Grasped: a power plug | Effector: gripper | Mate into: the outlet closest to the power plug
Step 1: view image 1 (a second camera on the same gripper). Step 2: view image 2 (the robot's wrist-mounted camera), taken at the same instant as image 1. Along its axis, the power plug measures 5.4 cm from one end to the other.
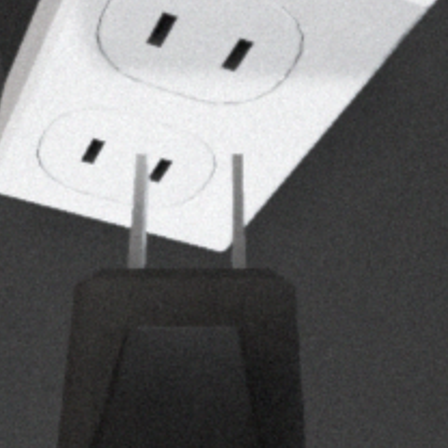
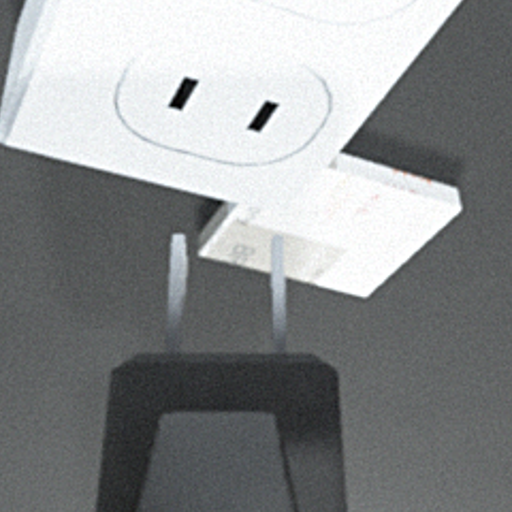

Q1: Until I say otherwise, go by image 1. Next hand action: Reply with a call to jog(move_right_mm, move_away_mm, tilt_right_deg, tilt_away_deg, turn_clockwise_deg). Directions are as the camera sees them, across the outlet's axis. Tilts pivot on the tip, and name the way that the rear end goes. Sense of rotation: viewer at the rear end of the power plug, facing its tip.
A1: jog(0.6, 0.9, -1, -2, 24)
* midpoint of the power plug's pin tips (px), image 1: [189, 165]
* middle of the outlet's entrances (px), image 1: [200, 42]
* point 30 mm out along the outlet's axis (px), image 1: [192, 203]
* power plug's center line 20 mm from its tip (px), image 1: [186, 301]
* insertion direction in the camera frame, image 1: [0.02, -0.72, 0.69]
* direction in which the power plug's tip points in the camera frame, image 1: [0.00, -0.75, 0.66]
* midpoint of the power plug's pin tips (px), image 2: [228, 247]
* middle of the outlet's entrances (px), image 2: [223, 105]
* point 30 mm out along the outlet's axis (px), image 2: [224, 280]
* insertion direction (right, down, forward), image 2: [-0.02, -0.77, 0.64]
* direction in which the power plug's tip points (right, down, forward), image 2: [0.00, -0.75, 0.66]
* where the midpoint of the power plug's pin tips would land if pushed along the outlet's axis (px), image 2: [227, 109]
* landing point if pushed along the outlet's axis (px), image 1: [196, 38]
